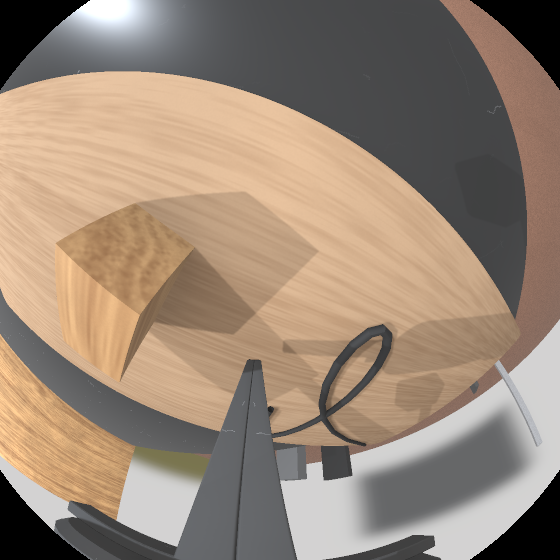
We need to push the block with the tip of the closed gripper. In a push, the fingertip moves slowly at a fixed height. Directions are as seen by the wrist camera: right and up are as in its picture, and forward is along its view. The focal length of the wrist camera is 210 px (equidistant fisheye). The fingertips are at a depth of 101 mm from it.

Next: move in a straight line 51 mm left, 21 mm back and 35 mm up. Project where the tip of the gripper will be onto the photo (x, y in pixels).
[139, 297]

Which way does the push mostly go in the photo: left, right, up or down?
left

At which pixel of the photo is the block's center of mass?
[118, 297]

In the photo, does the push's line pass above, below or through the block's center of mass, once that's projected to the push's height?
Through it

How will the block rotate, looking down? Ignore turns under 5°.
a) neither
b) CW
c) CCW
a

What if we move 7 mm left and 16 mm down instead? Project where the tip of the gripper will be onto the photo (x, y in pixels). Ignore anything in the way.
[243, 390]

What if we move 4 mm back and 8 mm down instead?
[254, 382]

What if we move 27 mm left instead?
[205, 361]
